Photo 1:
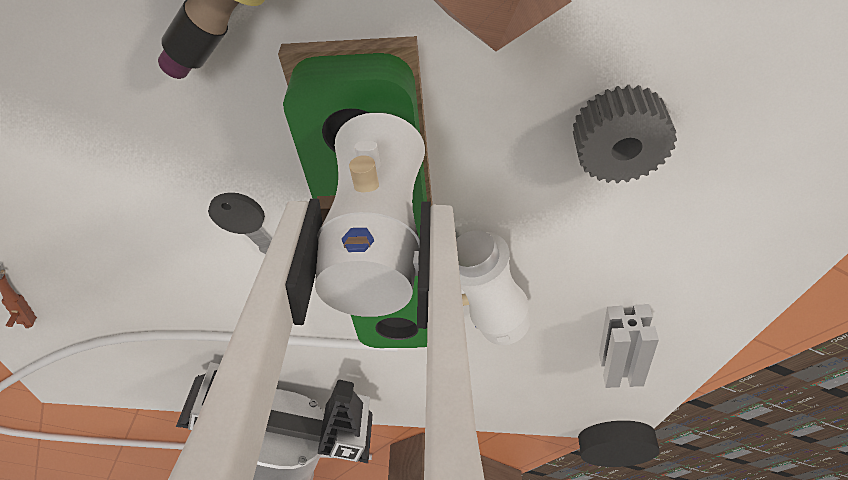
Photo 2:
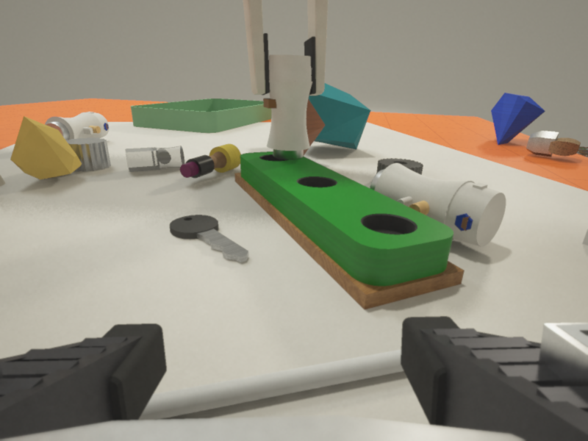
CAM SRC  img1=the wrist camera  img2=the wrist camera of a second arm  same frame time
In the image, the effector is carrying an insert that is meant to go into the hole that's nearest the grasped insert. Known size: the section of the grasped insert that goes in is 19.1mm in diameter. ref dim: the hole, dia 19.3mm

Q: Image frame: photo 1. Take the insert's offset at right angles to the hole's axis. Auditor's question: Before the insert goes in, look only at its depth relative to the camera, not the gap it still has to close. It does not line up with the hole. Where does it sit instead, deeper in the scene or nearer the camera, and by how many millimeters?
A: Nearer the camera, 1.7 mm
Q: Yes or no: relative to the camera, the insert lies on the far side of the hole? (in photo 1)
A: No
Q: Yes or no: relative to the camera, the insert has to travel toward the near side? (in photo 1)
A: No
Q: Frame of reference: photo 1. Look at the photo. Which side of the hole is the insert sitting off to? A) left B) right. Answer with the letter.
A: B
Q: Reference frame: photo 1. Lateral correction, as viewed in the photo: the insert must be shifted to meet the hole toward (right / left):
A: Left
